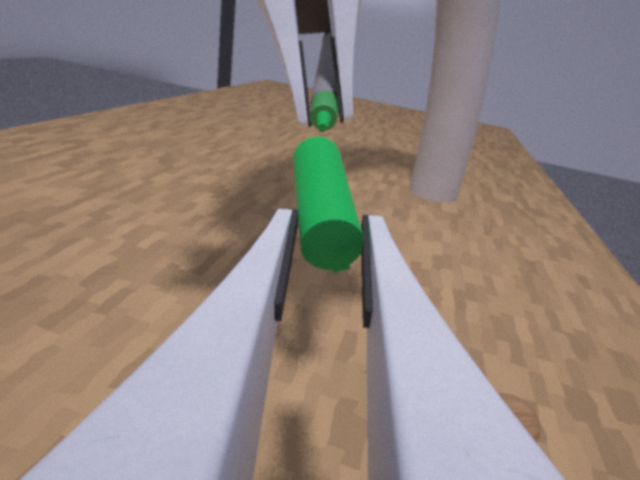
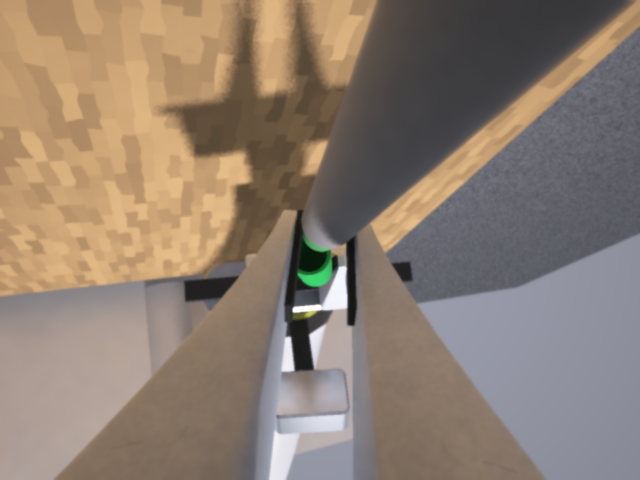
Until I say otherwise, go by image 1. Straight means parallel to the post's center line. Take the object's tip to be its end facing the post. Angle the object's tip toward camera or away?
toward
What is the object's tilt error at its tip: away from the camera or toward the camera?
The tip is off by 3° away from the camera.
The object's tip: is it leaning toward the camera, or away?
away
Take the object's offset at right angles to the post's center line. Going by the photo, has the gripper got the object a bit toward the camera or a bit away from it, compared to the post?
A bit toward the camera, 2 mm.
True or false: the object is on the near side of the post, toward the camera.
True
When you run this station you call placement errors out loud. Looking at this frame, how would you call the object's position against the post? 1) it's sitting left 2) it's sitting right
1
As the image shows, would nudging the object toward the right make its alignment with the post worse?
No
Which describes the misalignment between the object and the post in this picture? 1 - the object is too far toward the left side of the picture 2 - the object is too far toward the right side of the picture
1
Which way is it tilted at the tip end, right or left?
left
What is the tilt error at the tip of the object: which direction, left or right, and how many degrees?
Left, 8°
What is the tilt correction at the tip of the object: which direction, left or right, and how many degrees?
Right, 8°
